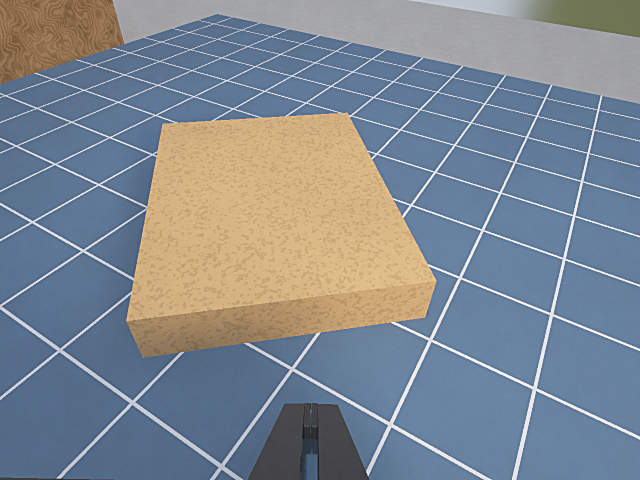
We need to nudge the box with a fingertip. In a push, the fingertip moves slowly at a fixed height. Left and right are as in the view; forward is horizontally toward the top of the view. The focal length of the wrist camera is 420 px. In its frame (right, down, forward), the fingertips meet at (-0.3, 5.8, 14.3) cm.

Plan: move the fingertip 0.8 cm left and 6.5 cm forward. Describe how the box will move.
It slides along with almost no turn.
